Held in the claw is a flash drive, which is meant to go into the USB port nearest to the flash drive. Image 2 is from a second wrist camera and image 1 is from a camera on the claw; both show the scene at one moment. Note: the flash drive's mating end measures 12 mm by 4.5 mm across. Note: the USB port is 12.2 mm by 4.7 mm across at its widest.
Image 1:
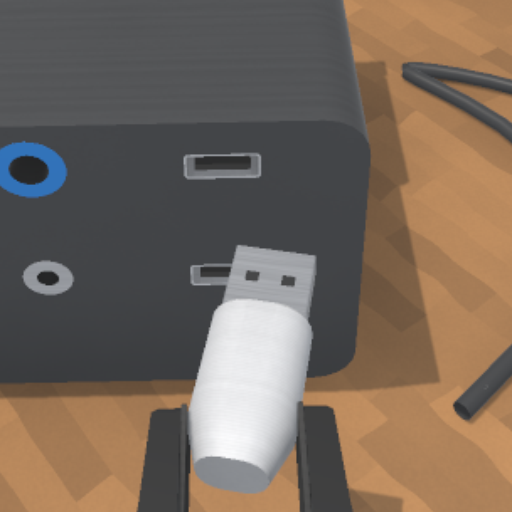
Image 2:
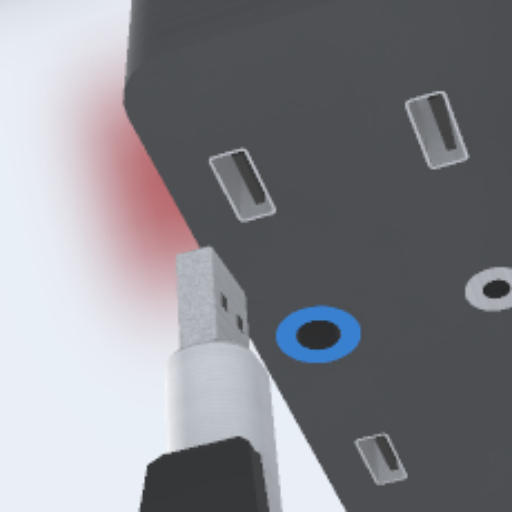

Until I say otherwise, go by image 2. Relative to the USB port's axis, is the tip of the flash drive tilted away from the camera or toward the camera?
Toward

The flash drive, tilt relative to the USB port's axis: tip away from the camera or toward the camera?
Toward

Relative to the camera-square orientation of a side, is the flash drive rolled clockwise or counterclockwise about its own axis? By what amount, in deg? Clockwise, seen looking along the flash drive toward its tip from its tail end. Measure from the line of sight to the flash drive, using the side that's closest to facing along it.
19° counterclockwise

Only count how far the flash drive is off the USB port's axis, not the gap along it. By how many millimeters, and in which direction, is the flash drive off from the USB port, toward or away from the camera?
7.1 mm toward the camera

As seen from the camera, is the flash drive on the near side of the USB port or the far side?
near

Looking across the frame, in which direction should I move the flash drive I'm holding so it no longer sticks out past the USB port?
To the right.

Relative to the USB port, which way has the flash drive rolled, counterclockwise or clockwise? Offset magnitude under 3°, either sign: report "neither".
neither
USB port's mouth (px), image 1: [222, 166]
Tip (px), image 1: [276, 259]
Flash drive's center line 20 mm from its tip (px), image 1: [252, 371]
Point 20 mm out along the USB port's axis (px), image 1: [222, 257]
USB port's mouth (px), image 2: [242, 185]
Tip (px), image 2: [211, 273]
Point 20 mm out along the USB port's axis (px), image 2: [246, 300]
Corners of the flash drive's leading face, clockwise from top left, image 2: [174, 253], [210, 244], [245, 292], [211, 301]
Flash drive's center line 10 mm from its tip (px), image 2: [216, 351]
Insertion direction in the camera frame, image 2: [-0.01, -0.55, 0.83]
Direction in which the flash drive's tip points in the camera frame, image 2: [-0.06, -0.71, 0.71]
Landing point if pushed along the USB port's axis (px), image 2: [210, 147]
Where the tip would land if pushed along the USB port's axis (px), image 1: [270, 158]

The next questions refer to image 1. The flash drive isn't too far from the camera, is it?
No, it isn't.
